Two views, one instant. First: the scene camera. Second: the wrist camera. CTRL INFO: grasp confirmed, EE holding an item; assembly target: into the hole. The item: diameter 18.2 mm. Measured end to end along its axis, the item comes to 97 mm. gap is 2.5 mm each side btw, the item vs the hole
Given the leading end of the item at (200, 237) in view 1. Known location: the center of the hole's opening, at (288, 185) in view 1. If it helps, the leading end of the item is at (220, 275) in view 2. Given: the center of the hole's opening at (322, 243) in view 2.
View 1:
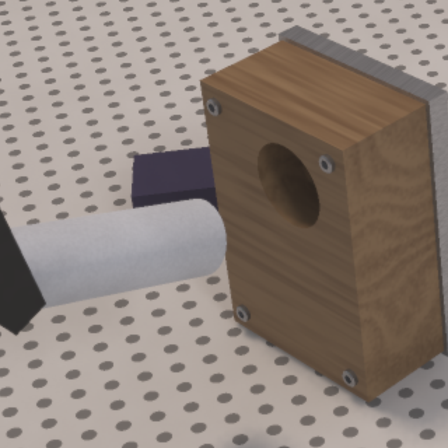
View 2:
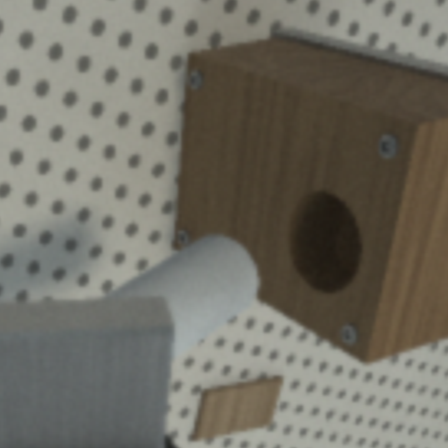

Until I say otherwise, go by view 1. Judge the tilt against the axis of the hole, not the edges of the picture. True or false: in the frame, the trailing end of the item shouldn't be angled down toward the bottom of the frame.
False

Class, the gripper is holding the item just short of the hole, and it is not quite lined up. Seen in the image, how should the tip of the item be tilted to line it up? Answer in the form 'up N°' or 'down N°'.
up 14.9°
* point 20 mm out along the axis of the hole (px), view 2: (250, 262)
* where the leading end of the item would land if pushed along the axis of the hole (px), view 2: (322, 247)
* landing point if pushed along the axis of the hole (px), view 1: (290, 186)
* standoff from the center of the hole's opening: 28.0 mm
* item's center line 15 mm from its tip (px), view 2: (180, 301)
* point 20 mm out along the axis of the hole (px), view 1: (224, 221)

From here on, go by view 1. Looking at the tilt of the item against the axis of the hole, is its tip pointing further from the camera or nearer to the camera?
further
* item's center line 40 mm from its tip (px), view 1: (58, 262)
